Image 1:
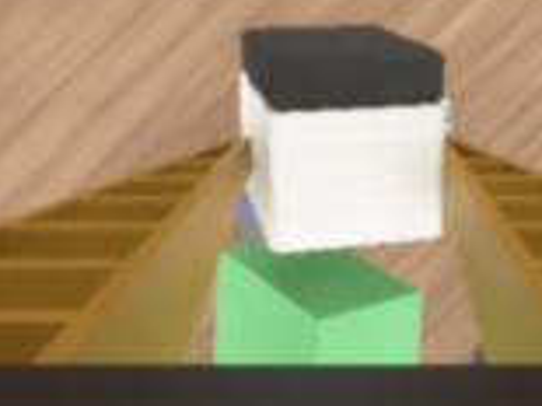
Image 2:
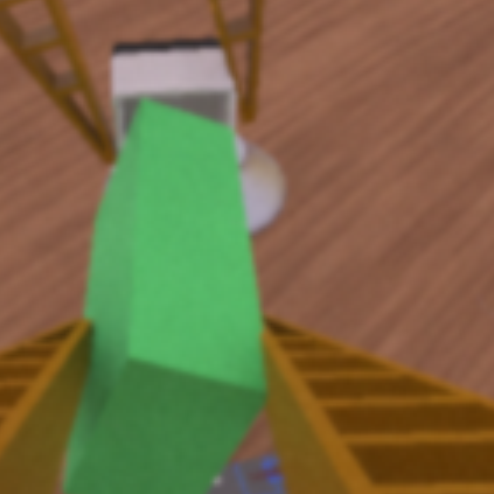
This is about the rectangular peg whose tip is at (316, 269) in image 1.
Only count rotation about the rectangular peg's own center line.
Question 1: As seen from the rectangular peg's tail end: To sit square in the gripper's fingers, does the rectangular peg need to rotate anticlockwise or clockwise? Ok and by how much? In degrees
Anticlockwise, 22°

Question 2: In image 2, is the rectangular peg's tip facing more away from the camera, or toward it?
Away

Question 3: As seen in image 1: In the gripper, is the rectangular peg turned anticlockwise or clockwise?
Anticlockwise
